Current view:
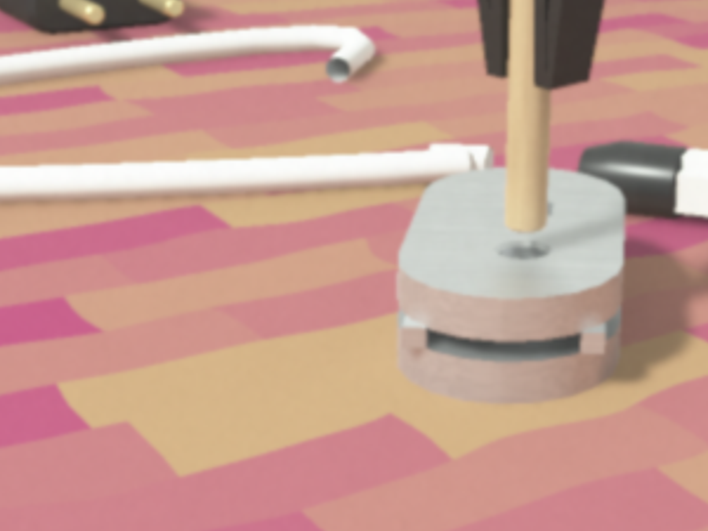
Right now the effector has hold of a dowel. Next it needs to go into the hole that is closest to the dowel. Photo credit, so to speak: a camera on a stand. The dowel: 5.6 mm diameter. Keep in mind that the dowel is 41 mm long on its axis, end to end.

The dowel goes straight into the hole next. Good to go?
Yes. It's lined up and straight, so slide it straight in.
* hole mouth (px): (523, 249)
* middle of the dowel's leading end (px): (525, 226)
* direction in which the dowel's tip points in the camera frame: [-0.06, 0.97, 0.23]
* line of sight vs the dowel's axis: 71°
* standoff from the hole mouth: 3.2 mm
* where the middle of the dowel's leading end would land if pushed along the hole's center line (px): (524, 249)
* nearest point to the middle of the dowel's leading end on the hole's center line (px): (523, 226)
